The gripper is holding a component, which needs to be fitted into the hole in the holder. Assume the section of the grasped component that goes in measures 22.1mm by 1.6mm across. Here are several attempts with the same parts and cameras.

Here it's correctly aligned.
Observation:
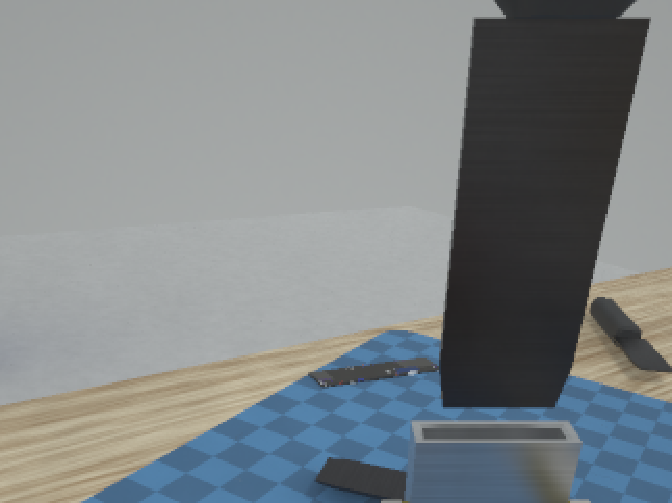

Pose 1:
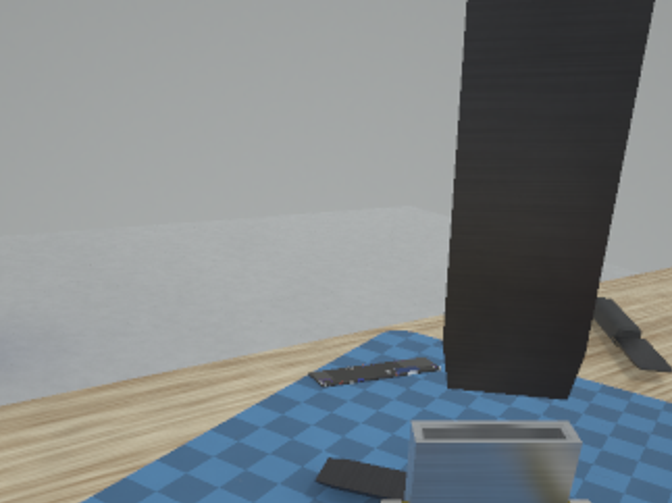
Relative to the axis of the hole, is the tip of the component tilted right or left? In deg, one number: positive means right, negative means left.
+2

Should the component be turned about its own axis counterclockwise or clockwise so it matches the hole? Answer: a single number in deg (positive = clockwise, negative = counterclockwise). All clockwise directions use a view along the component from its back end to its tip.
-17

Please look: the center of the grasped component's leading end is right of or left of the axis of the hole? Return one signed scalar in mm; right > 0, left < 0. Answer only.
+1
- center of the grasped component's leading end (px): (506, 393)

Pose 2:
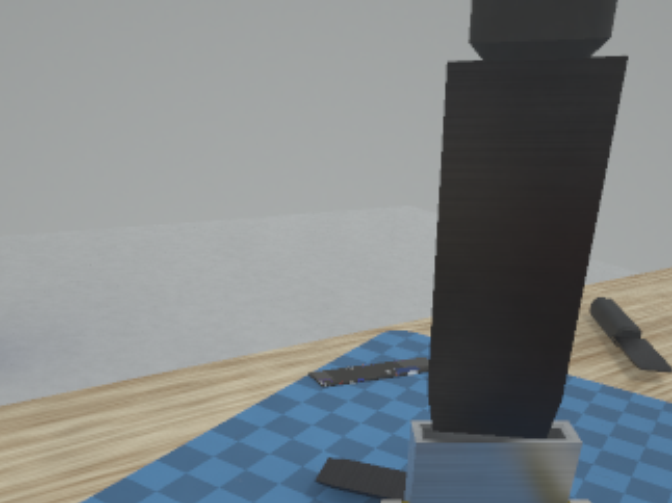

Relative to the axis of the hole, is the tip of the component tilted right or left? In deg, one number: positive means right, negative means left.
+2

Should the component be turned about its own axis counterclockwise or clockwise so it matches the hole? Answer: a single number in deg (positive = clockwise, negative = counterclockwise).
-12

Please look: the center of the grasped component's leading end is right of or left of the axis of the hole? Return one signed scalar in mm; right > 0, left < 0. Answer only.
-1
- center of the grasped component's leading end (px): (488, 434)

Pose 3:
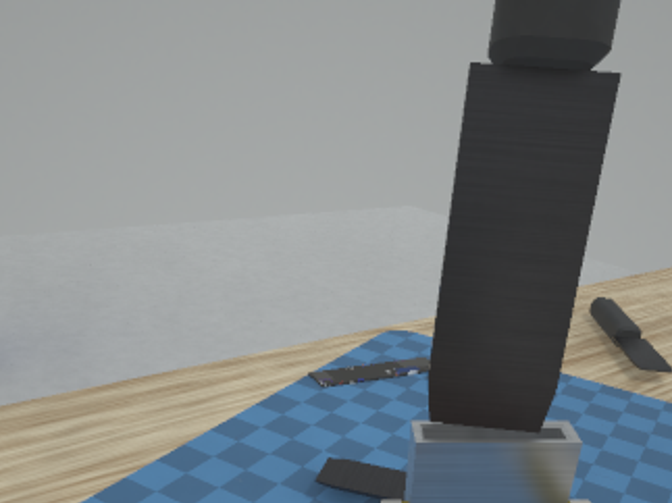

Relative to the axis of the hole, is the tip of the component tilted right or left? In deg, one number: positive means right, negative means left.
-1

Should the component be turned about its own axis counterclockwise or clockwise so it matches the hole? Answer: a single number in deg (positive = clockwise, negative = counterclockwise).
-6

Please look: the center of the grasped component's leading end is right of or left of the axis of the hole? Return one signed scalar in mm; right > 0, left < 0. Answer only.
-2
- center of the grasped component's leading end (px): (483, 427)

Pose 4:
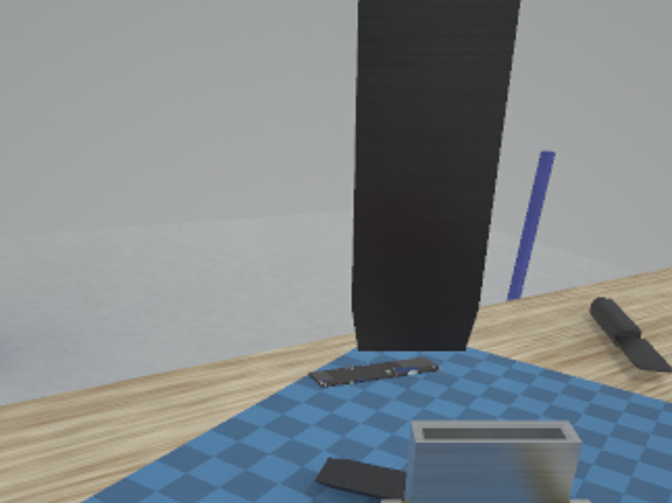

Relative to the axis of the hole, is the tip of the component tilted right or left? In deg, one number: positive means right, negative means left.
0

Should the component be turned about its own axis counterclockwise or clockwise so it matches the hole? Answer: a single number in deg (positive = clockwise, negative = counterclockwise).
0

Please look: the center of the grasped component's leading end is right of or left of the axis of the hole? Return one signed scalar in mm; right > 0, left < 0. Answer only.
-16
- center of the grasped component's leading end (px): (411, 350)

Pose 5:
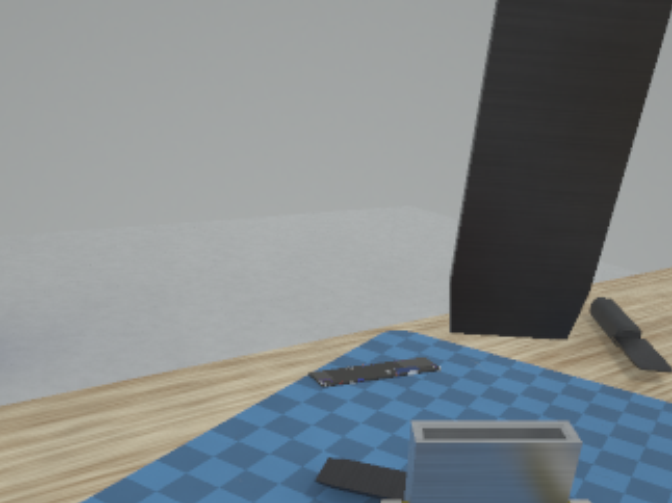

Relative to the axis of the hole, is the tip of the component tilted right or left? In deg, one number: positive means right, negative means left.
-4

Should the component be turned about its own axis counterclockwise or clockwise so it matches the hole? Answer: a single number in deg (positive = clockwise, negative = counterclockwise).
0

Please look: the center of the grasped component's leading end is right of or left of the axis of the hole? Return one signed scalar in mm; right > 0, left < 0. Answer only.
0
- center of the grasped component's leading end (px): (508, 335)

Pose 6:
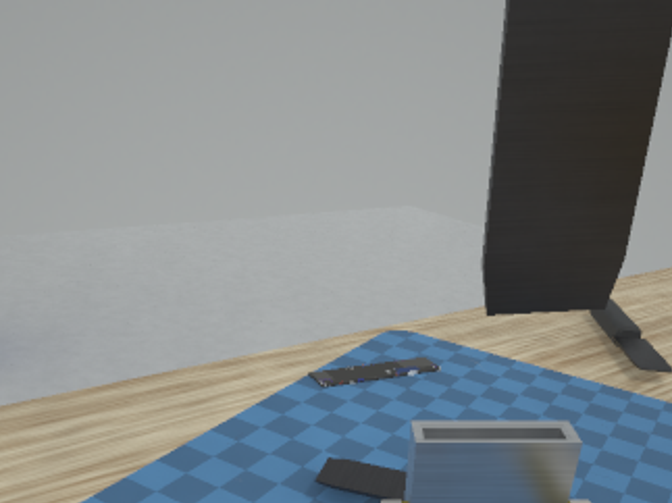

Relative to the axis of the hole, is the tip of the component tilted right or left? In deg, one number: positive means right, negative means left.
+2

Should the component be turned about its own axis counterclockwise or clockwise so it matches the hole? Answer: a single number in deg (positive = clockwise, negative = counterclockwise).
+3

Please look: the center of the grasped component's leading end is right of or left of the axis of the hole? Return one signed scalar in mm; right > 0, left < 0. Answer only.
+5
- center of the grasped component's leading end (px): (545, 311)

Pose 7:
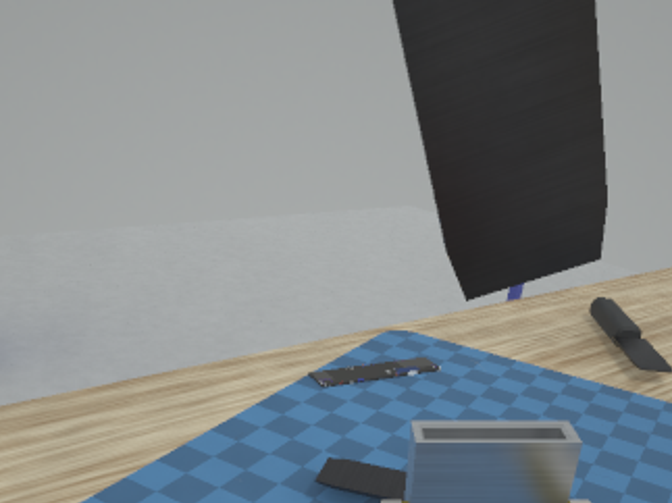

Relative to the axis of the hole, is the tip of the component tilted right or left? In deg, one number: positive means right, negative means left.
+16

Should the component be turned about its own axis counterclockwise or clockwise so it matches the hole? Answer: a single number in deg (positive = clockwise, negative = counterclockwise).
0

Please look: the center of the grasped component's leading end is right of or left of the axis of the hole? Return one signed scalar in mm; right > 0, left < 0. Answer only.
+2
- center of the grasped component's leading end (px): (531, 279)
